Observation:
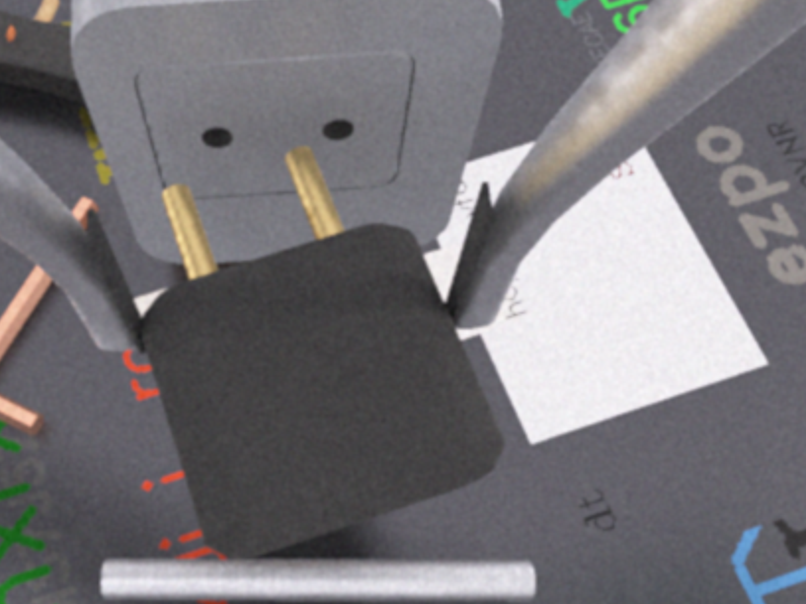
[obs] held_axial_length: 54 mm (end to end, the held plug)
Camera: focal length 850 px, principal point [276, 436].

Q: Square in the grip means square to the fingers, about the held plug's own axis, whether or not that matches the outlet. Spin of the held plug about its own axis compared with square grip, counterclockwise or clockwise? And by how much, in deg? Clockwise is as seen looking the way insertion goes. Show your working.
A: Across its tip, its midline runs from [161, 195] to [310, 149]
Square in the fingers, that would run from [161, 195] to [310, 149]
So it's rolled about 0°
Final answer: 0°
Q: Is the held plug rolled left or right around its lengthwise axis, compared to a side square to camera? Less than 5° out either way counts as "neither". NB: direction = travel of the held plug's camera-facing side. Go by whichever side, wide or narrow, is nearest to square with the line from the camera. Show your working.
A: Across its tip, its midline runs from [161, 195] to [310, 149]
Square to the camera, that would run from [163, 200] to [310, 143]
So it's rolled about 7° right
Final answer: Right
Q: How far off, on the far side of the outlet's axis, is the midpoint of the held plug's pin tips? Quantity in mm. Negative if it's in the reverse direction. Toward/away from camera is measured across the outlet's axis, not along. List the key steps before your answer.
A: Tip at [236, 172], outlet at [277, 134]
Gap along the axis ≈ 10.1 mm
Pushed straight in, it lands at [234, 115]
Its miss has a component of 20.2 px towards the camera
Scale that way ≈ 4.29 px/mm
Offset = 20.2 / 4.29 = 4.7 mm
Final answer: -4.7
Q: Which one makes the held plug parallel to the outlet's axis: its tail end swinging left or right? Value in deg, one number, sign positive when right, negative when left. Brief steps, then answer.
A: Tip at [236, 172]
50 mm back along its center line: [350, 481]
If it were straight, that would be at [249, 500]
The difference has a component of 102.6 px right
At about 7.71 px/mm, that's 102.6 / 7.71 = 13.3 mm
Its tail end leans asin(13.3 / 50) = 15° that way, so its tip points left
Final answer: -15
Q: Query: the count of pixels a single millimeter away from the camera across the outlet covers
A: 4.2
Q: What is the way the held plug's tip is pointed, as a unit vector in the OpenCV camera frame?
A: [-0.31, -0.90, 0.31]
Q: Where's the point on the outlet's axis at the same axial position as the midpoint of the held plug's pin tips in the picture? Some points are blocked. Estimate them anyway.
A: [280, 189]
